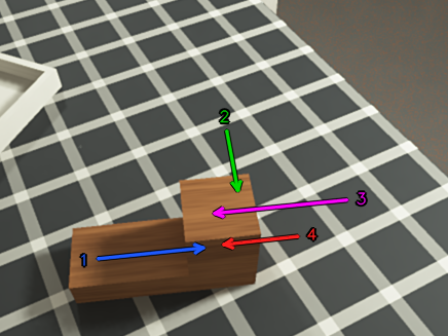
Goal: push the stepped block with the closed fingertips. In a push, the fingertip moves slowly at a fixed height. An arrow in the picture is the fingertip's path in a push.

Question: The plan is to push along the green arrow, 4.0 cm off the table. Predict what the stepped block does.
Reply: It slides, and turns clockwise by about 15° (seen from above).
